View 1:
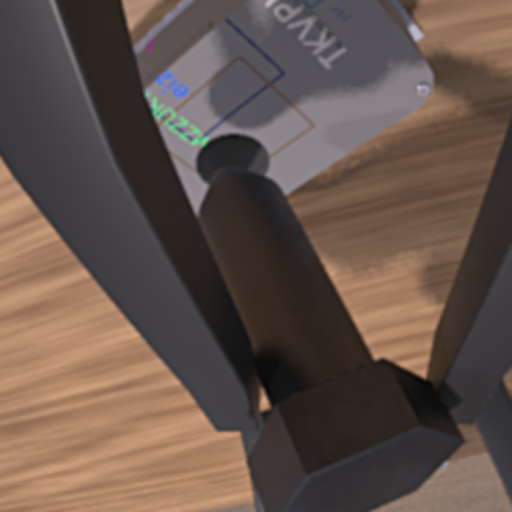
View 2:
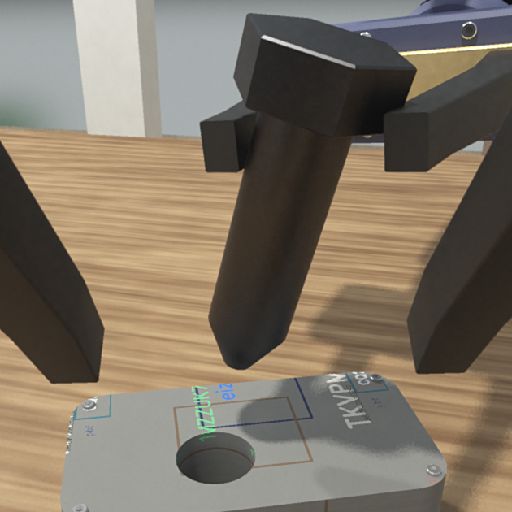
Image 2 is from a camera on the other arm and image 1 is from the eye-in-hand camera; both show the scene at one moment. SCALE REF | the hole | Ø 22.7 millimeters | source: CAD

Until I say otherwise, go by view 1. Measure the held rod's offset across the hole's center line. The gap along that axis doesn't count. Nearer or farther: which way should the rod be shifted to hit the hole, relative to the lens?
Farther
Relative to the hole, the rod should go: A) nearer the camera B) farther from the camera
B
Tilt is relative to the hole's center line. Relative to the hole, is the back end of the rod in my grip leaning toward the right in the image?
Yes
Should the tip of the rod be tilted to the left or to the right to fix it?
The tip should be tilted to the right.
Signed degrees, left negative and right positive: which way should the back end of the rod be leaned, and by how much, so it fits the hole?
-15°
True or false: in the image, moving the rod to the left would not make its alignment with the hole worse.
False
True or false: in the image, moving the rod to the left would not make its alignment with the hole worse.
False
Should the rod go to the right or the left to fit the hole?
It should go to the right.
